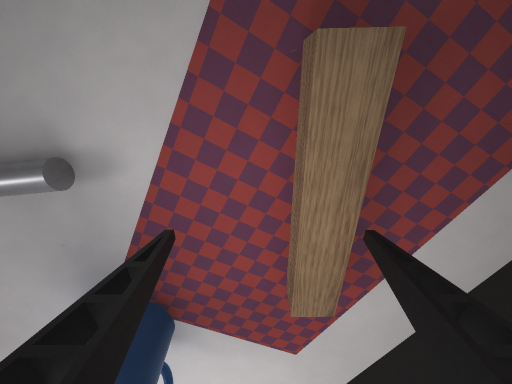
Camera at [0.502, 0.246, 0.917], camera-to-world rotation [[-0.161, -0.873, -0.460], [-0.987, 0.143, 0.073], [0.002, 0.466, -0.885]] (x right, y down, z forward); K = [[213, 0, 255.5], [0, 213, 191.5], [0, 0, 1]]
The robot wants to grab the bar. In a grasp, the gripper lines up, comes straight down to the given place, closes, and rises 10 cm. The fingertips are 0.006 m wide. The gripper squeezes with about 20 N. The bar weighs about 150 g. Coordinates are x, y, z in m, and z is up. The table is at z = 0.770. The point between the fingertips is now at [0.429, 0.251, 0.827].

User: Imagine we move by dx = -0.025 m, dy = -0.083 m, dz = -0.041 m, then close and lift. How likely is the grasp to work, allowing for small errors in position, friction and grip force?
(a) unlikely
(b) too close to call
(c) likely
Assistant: a

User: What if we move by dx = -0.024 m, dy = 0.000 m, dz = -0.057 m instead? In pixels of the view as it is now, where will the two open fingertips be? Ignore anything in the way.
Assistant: [207, 213] and [330, 213]

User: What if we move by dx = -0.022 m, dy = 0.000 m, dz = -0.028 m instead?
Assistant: [198, 234] and [343, 234]

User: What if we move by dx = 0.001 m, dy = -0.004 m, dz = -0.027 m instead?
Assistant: [194, 204] and [351, 205]

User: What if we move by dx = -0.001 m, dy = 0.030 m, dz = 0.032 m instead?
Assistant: [81, 295] and [325, 295]

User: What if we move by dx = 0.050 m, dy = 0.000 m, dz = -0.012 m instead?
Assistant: [147, 134] and [360, 135]

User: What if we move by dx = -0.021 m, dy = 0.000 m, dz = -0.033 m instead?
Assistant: [200, 228] and [341, 228]

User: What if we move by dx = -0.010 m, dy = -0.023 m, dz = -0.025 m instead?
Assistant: [226, 216] and [381, 216]
